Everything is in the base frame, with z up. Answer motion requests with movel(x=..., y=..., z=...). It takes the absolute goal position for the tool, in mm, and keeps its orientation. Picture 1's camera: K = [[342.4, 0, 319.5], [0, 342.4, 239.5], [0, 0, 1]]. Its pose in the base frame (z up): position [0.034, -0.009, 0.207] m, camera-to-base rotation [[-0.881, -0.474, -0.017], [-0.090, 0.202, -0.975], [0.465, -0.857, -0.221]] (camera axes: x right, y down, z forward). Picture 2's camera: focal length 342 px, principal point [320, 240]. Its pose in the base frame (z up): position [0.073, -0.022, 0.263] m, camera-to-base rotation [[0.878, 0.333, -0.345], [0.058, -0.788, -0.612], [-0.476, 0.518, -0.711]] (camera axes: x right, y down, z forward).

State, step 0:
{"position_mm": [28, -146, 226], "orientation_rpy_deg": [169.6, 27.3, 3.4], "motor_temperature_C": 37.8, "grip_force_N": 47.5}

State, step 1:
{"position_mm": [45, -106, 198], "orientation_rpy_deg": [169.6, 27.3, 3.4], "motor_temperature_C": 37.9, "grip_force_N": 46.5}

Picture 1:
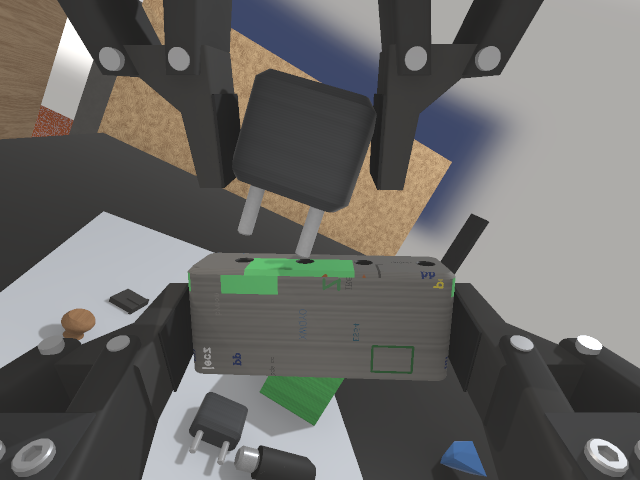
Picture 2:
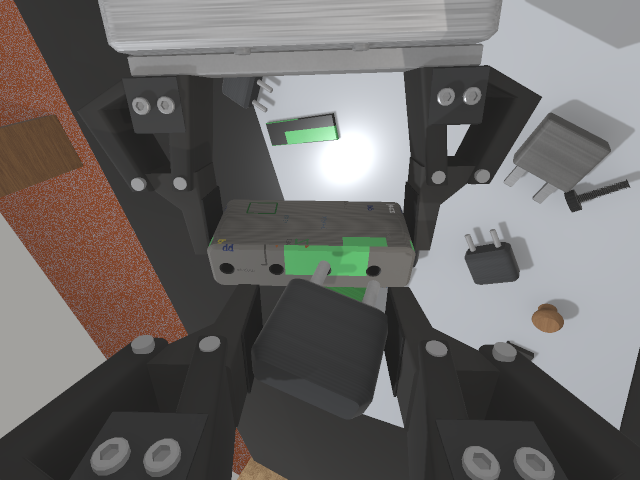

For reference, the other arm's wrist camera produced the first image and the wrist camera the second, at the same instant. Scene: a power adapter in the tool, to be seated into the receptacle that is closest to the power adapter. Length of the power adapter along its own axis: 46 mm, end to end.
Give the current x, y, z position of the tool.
[45, -106, 198]
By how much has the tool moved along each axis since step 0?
[17, 40, -28]
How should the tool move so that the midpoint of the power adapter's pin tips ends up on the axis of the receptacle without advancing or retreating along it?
movel(x=45, y=-110, z=198)
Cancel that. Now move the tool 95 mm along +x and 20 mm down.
movel(x=140, y=-106, z=178)
